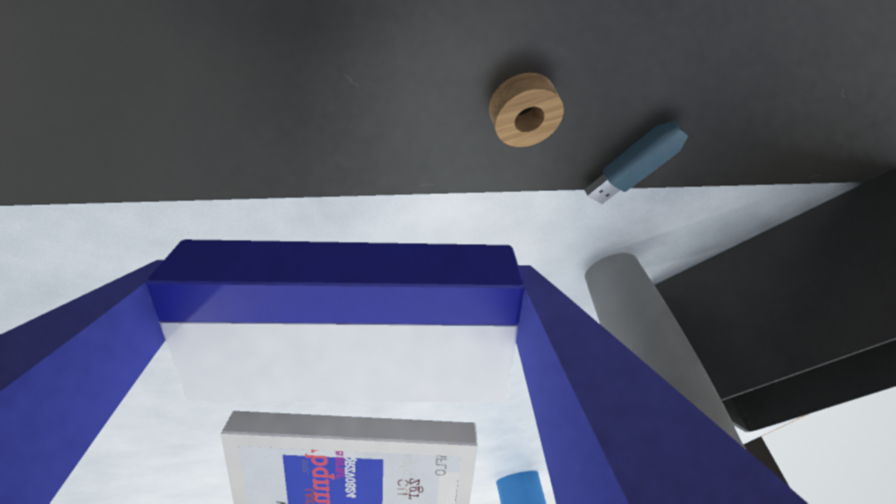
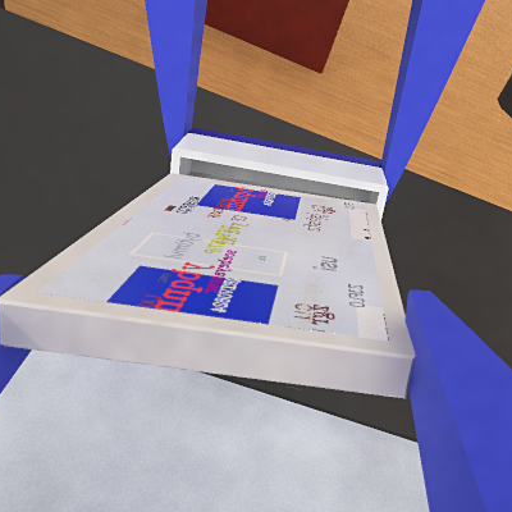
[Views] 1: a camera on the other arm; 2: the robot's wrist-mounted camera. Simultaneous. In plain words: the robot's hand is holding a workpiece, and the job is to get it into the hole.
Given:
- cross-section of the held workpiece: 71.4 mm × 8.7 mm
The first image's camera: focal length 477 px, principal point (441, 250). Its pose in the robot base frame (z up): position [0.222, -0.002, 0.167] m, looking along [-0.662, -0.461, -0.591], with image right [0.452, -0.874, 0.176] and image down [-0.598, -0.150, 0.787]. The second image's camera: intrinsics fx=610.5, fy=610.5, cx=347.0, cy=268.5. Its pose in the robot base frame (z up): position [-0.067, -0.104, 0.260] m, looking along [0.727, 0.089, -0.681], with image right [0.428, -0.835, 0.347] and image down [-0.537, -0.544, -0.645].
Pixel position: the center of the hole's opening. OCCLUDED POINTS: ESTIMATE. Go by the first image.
(353, 374)
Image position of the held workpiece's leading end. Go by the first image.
(352, 426)
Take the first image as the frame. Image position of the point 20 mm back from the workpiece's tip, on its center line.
(353, 474)
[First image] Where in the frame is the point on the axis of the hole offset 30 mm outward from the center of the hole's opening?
(359, 446)
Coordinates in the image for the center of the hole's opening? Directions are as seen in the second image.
(279, 190)
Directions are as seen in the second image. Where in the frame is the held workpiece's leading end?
(273, 200)
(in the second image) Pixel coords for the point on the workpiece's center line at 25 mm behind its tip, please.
(265, 219)
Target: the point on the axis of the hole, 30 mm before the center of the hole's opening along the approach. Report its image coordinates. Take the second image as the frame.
(273, 217)
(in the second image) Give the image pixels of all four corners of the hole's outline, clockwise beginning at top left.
(180, 156), (379, 192), (372, 222), (177, 188)
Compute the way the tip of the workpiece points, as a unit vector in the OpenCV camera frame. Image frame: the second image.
[-0.02, -0.33, 0.94]
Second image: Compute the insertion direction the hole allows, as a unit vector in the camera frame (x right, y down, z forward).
[-0.03, -0.42, 0.91]
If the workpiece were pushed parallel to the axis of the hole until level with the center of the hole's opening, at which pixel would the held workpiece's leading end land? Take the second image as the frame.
(277, 185)
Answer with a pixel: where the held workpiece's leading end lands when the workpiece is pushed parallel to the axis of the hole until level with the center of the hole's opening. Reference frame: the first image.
(348, 380)
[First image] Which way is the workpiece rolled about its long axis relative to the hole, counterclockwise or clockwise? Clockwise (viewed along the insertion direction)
Counterclockwise
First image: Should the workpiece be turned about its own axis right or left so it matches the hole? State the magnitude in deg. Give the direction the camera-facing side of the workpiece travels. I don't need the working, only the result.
Right, 2°
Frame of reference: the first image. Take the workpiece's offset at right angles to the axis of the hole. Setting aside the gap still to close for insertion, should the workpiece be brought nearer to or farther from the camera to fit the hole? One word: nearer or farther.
farther
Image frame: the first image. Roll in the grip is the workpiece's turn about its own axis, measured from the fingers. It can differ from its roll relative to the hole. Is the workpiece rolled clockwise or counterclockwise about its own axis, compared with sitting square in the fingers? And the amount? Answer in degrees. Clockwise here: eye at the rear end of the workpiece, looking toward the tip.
Clockwise, 6°
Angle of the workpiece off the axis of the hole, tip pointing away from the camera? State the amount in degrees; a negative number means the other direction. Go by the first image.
4
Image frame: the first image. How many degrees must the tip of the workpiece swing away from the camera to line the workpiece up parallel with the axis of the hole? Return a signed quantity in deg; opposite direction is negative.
-4
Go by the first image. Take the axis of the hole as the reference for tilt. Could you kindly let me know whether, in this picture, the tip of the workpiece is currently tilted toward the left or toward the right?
The tip is tilted toward the right.
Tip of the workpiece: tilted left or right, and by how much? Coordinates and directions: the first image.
Right by 3°
